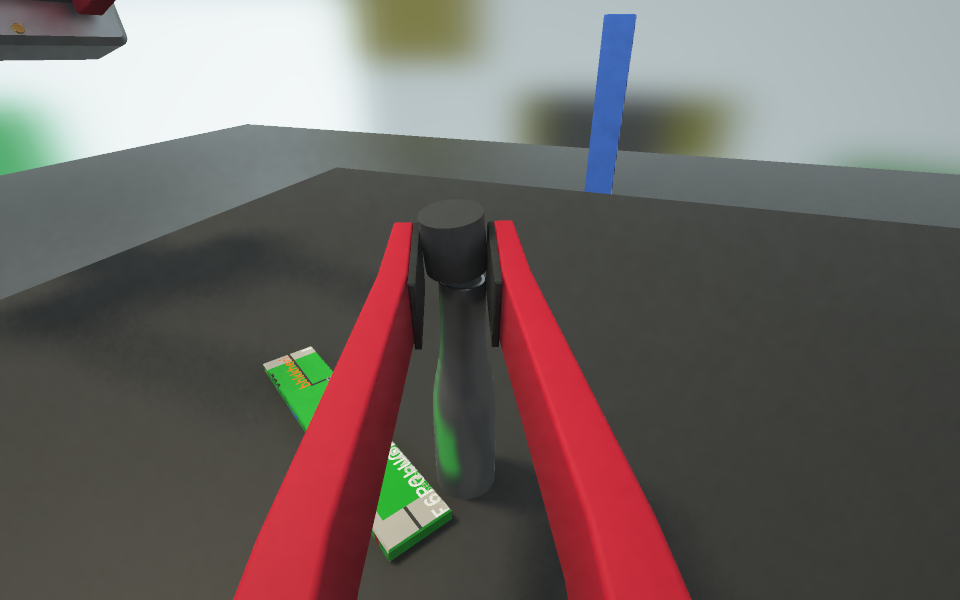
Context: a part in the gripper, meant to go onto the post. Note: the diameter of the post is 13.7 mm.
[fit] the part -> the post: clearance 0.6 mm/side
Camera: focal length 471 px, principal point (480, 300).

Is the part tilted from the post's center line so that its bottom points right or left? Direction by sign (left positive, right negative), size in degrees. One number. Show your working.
Bottom at (457, 267)
10 mm back along its center line: (453, 235)
If it were straight, that would be at (456, 233)
The difference has a component of 3.1 px left
At about 3.72 px/mm, that's 3.1 / 3.72 = 0.8 mm
Its tail end leans asin(0.8 / 10) = 5° that way, so its bottom points right
Final answer: -5

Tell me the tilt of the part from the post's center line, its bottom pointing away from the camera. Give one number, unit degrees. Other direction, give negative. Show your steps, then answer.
Bottom at (457, 267)
10 mm back along its center line: (453, 235)
If it were straight, that would be at (456, 233)
The difference has a component of 1.4 px closer to the camera
At about 1.37 px/mm, that's 1.4 / 1.37 = 1.0 mm
Its tail end leans asin(1.0 / 10) = 6° that way, so its bottom points farther from the camera
Final answer: 6
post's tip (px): (462, 278)
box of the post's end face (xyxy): [438, 268, 486, 289]
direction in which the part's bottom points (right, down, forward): [0.08, 0.81, 0.58]
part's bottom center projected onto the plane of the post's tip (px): (457, 279)
